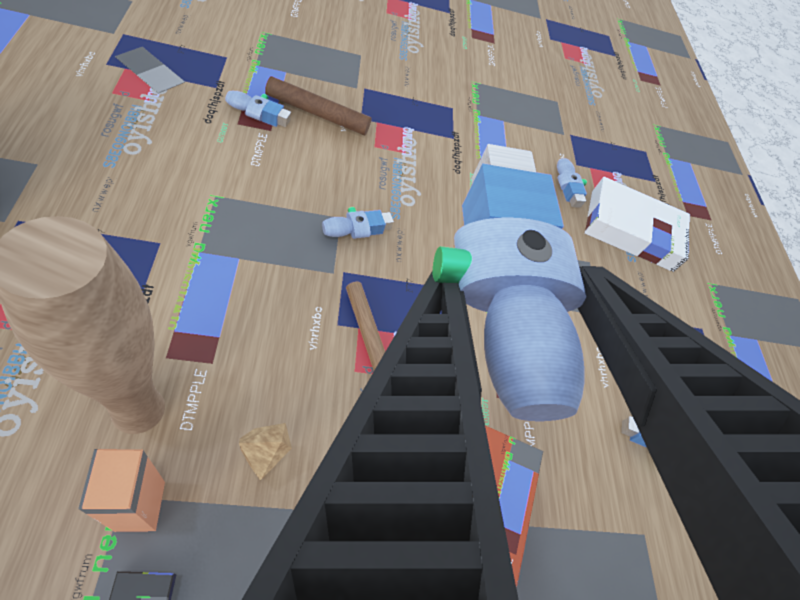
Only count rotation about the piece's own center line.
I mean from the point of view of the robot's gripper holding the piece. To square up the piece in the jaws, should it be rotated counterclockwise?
Yes
